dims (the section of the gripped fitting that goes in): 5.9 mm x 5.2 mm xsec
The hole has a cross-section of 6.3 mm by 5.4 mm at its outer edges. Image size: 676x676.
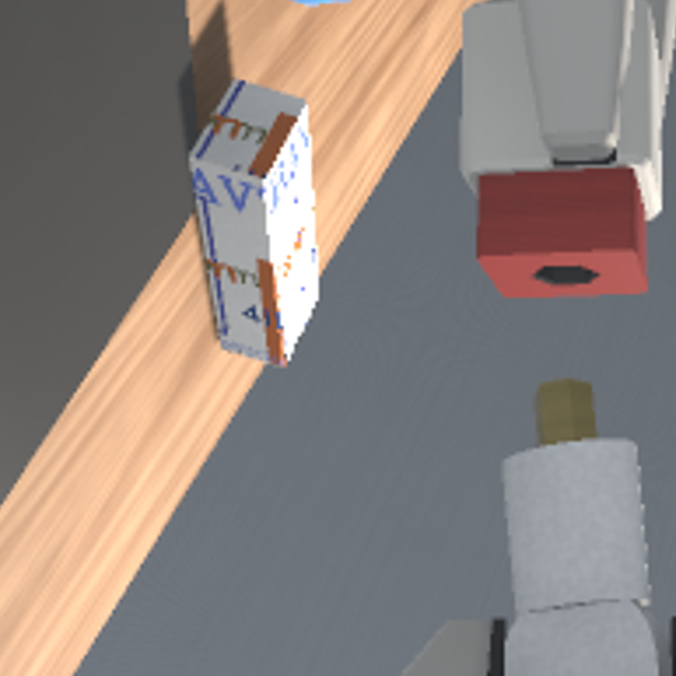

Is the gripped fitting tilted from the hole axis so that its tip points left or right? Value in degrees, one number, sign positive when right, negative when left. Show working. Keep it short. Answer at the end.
Tip at (562, 388)
20 mm back along its center line: (581, 590)
If it were straight, that would be at (562, 595)
The difference has a component of 18.3 px right
At about 10.6 px/mm, that's 18.3 / 10.6 = 1.7 mm
Its tail end leans asin(1.7 / 20) = 5° that way, so its tip points left
=> -5
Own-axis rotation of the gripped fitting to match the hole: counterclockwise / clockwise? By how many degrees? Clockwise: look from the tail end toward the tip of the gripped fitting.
9 degrees clockwise
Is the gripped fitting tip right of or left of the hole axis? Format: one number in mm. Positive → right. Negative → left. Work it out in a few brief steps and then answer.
Tip at (562, 388), hole at (565, 275)
Gap along the axis ≈ 10.7 mm
Pushed straight in, it lands at (562, 280)
Its miss has a component of 3.1 px left
Scale that way ≈ 10.33 px/mm
Offset = 3.1 / 10.33 = 0.3 mm
=> -0.3
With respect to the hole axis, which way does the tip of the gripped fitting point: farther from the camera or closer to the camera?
farther
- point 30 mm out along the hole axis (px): (565, 586)
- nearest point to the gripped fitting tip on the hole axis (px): (565, 384)
